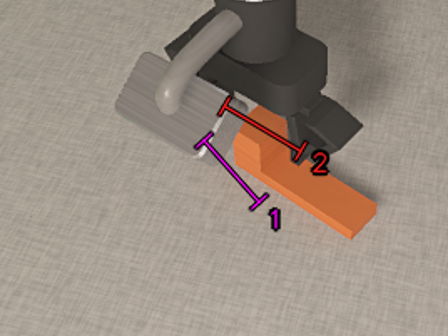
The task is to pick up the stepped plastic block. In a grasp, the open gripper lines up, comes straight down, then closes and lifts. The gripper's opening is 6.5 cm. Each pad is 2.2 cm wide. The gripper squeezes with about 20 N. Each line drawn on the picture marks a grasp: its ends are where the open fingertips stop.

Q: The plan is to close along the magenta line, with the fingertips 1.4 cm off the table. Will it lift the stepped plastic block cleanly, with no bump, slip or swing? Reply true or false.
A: false
